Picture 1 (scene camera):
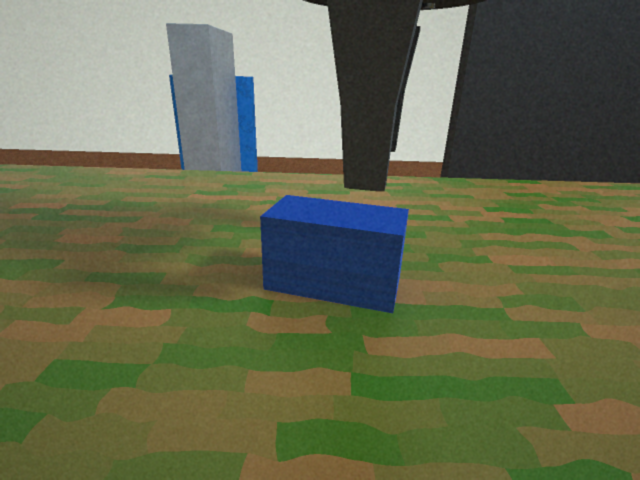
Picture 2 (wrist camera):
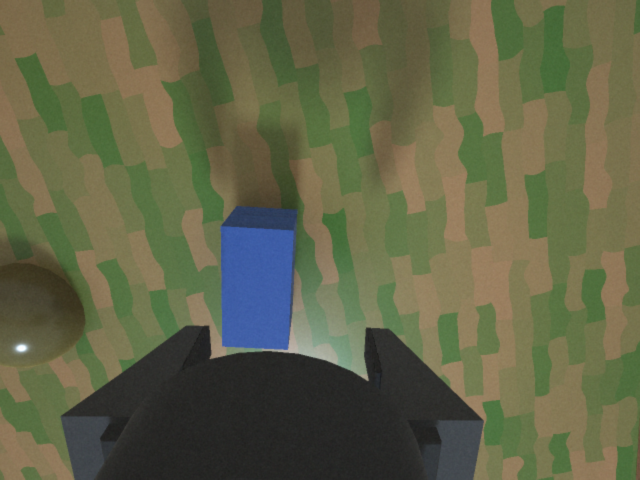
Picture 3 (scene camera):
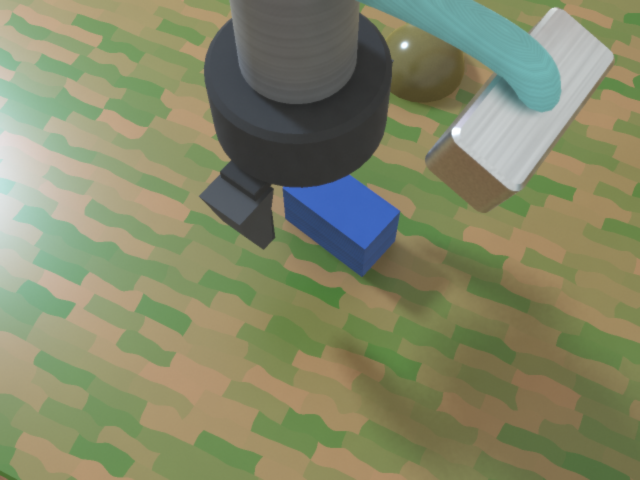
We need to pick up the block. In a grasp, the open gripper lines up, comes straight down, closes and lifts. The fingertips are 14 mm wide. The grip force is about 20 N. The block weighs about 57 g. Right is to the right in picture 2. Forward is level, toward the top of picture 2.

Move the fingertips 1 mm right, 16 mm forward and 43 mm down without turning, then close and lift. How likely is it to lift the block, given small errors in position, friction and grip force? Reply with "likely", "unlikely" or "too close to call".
too close to call

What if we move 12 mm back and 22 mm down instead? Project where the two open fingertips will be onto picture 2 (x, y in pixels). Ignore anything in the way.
[224, 337] and [358, 338]

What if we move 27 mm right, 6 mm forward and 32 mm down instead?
[282, 291] and [413, 293]

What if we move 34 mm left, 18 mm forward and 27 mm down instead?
[147, 272] and [285, 274]

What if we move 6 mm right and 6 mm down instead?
[227, 332] and [376, 334]
